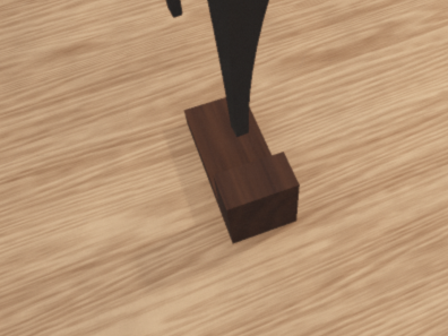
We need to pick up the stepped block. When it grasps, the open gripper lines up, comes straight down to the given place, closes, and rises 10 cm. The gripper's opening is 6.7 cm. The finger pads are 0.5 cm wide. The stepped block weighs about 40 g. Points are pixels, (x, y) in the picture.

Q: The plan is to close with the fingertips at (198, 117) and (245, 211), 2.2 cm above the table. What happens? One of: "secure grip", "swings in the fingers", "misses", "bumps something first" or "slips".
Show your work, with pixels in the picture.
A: Way in: a finger hits the stepped block at (252, 201).
Answer: bumps something first
